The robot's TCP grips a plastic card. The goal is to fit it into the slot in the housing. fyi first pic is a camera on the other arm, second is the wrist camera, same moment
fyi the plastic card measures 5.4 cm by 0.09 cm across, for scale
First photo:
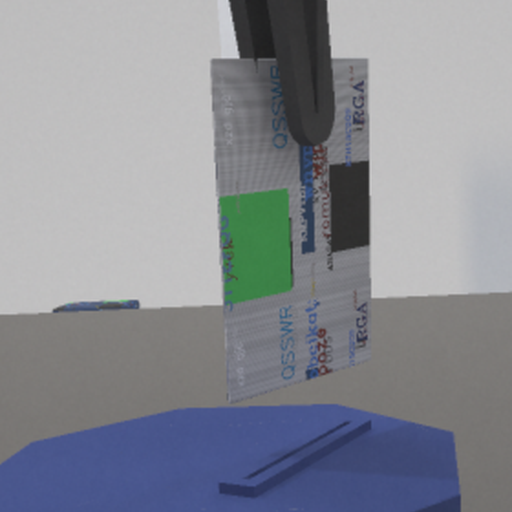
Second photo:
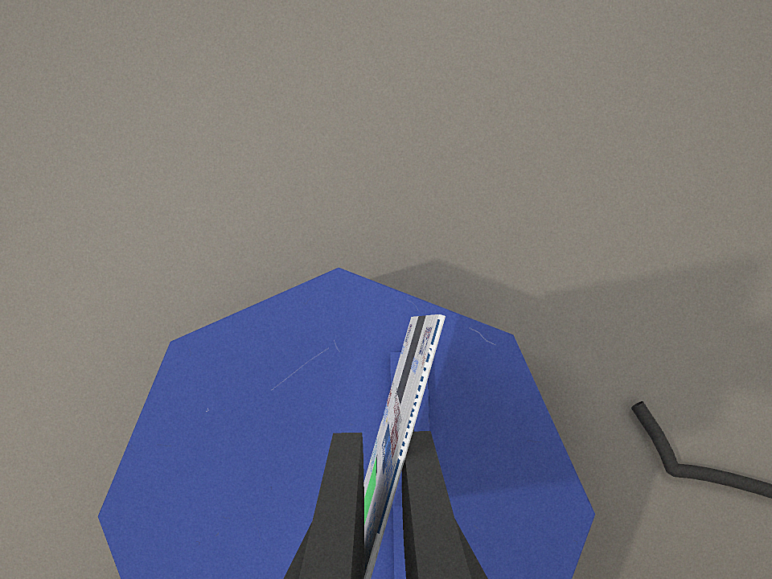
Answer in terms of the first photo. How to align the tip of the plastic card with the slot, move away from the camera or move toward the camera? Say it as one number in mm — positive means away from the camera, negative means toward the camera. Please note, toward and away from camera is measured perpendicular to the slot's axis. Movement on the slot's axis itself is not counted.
-15

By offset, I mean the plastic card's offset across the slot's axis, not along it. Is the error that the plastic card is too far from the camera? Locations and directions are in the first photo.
Yes

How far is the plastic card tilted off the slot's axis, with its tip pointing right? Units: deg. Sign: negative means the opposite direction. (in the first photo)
-2

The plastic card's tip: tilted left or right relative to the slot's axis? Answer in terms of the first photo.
left

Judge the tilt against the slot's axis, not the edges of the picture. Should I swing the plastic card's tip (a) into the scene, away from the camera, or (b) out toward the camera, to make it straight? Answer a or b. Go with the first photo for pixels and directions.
b

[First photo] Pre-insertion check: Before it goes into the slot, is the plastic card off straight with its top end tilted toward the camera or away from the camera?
Its top end is tilted 5° toward the camera.

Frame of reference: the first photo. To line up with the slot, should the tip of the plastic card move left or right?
left

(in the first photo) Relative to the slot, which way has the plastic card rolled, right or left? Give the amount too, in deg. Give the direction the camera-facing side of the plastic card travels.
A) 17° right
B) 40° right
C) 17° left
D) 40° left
C

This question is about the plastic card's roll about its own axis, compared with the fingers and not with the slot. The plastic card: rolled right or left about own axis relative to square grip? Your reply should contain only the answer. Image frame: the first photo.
left
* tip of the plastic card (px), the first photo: (304, 380)
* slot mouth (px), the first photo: (302, 447)
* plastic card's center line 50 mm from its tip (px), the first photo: (299, 200)
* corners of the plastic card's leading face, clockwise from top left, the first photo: (232, 402), (366, 360), (368, 361), (234, 403)
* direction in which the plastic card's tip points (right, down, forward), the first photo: [0.03, 0.96, 0.27]
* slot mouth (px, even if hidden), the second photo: (411, 470)
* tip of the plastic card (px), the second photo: (383, 421)
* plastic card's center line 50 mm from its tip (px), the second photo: (384, 459)
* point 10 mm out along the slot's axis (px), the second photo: (410, 476)
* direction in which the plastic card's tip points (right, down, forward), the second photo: [-0.01, 0.04, 1.00]
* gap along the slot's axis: 15 mm
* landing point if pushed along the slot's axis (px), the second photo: (386, 416)
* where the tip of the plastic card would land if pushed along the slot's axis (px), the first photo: (307, 431)

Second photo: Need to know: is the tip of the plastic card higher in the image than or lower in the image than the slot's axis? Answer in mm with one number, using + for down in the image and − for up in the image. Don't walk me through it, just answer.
-14

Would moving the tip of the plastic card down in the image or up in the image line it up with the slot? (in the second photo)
down
